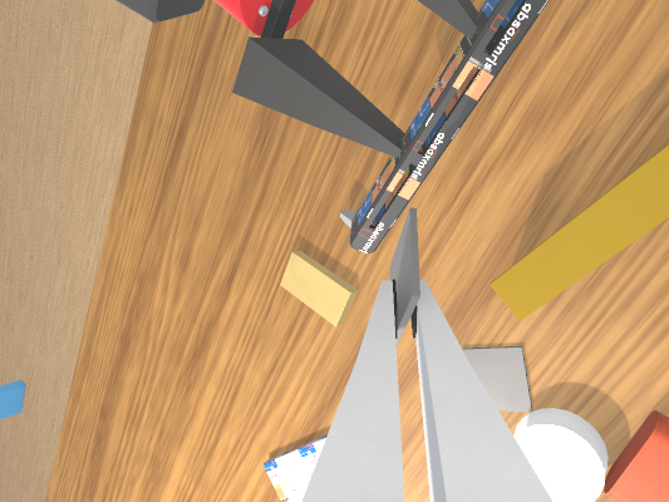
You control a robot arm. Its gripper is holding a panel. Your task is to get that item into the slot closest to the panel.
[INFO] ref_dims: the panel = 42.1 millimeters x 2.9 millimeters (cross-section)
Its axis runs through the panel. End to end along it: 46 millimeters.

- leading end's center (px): (402, 239)
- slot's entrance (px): (391, 198)
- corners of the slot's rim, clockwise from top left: (410, 163), (416, 166), (374, 229), (368, 227)
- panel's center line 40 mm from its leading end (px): (402, 312)
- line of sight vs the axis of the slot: 33°
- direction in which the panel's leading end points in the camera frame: [0.03, -0.80, 0.60]
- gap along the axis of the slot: 26 mm
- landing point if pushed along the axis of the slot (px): (400, 208)
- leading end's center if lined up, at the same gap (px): (392, 229)
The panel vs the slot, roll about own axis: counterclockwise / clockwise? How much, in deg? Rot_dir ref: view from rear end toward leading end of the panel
counterclockwise, 17°
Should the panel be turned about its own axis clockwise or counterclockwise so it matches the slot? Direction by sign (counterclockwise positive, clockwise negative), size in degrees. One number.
-17
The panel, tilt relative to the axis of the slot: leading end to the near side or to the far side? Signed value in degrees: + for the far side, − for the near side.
-10
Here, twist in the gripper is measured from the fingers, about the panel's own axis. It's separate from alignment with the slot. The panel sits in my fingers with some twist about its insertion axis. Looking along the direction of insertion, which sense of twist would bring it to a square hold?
Counterclockwise
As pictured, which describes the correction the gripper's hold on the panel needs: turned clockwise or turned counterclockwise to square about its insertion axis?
It needs to be turned counterclockwise.
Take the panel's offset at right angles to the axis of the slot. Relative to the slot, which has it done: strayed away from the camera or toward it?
away
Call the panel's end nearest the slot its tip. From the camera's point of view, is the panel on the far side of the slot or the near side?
The far side
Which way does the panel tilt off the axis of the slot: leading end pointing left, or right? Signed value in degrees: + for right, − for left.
1
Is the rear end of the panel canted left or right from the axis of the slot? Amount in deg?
left, 1°
